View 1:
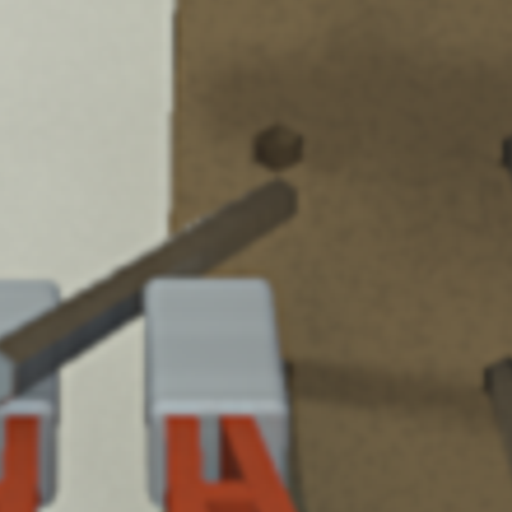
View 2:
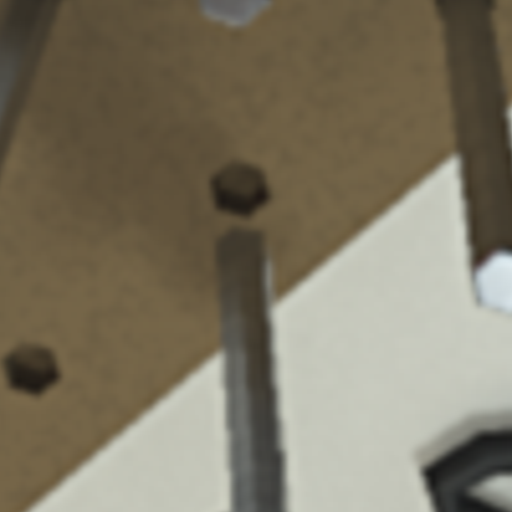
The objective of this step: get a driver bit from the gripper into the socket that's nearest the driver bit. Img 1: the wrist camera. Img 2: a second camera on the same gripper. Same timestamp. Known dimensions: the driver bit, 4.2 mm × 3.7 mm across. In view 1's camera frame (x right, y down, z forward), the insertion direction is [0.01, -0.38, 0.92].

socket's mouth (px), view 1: x=277, y=148
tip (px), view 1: x=277, y=199
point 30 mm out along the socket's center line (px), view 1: x=298, y=294
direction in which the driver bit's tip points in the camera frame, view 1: [0.35, -0.15, 0.92]
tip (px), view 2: x=242, y=243
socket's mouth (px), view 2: x=240, y=189
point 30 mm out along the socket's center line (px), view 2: x=223, y=341
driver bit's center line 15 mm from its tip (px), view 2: x=252, y=391
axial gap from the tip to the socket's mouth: 11.0 mm
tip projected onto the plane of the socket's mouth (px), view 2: x=247, y=192
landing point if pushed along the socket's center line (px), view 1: x=271, y=150

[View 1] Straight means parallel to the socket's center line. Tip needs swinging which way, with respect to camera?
Toward the camera.

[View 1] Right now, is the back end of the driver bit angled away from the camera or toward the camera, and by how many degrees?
Toward the camera, 15.8 degrees

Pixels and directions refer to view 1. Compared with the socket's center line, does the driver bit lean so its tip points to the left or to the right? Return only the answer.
right

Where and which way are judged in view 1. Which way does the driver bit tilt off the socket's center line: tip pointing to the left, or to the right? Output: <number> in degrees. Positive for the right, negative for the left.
17.8

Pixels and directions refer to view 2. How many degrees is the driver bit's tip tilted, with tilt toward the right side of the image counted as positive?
-6.9°

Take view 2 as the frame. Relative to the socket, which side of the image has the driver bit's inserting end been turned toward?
Left
